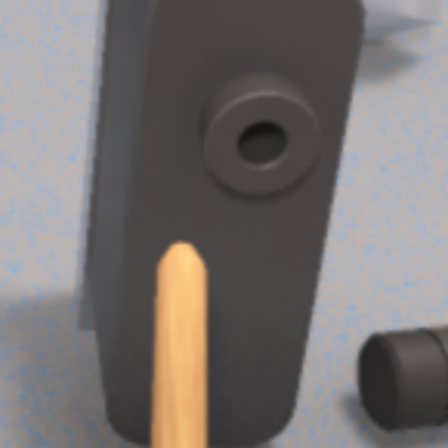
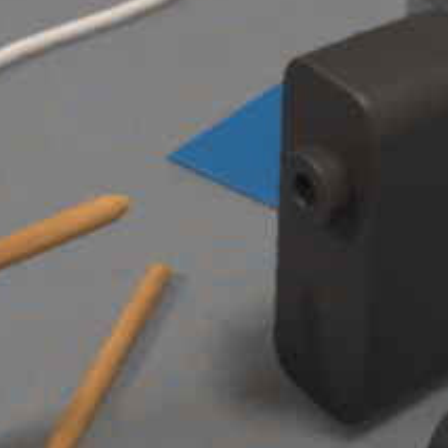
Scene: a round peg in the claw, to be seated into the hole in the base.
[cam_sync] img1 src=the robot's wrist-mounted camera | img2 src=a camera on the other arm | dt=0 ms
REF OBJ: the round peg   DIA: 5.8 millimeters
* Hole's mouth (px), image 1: (262, 145)
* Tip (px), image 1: (181, 253)
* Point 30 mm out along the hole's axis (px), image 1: (302, 254)
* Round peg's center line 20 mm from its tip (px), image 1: (179, 360)
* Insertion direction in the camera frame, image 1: [-0.02, -0.51, 0.86]
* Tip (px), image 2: (125, 202)
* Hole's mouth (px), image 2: (304, 190)
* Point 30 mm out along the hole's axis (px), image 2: (185, 242)
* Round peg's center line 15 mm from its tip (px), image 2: (56, 230)
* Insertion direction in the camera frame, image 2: [0.74, -0.24, 0.63]
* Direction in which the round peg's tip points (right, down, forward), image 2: [0.82, -0.30, 0.49]
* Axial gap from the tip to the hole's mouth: 33 mm
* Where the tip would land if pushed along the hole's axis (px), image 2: (257, 148)
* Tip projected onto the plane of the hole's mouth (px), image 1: (152, 131)
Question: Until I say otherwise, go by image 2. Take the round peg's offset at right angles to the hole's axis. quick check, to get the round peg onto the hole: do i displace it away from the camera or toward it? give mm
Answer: toward the camera, 11 mm
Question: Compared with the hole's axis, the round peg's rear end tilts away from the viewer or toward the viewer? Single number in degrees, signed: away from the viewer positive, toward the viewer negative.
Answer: 10
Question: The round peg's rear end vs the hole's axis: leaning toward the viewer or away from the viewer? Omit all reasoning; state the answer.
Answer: Away
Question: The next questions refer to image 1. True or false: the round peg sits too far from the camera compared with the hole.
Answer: False
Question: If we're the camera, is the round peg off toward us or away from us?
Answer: toward us
